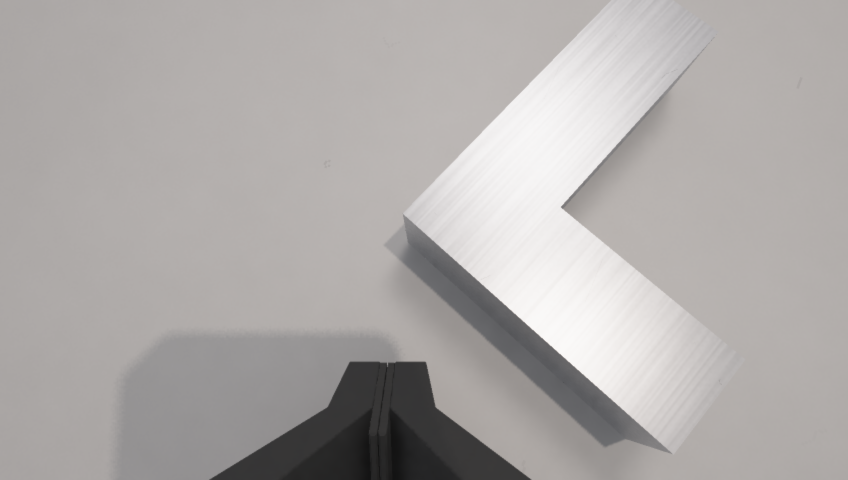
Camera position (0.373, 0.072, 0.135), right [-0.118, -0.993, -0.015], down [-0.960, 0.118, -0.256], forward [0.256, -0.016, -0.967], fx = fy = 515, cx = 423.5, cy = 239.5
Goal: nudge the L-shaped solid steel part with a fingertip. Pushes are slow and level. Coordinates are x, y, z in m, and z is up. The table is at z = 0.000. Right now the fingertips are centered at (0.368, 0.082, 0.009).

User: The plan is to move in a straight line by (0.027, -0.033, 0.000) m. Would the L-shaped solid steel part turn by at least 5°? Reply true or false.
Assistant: false
